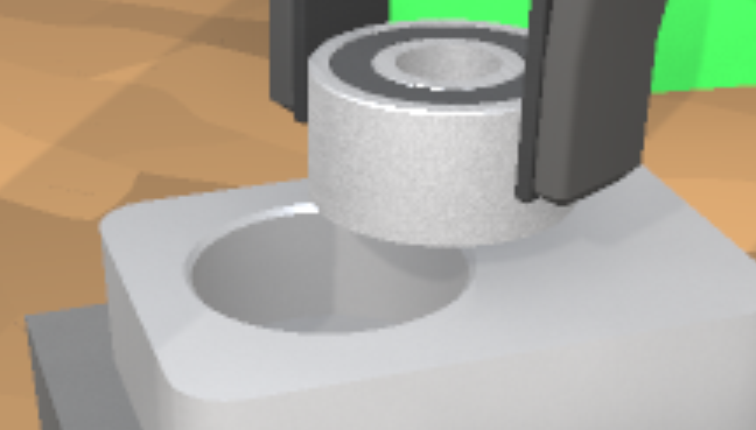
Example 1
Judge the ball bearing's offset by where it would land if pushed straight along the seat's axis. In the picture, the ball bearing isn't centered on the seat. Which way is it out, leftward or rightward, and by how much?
Rightward, 14.9 mm
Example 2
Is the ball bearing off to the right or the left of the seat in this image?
The right
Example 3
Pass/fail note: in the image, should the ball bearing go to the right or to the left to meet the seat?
To the left
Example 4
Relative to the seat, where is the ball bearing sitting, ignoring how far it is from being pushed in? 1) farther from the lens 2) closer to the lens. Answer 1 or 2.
1
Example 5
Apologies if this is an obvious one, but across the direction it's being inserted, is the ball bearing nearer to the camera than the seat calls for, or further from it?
further
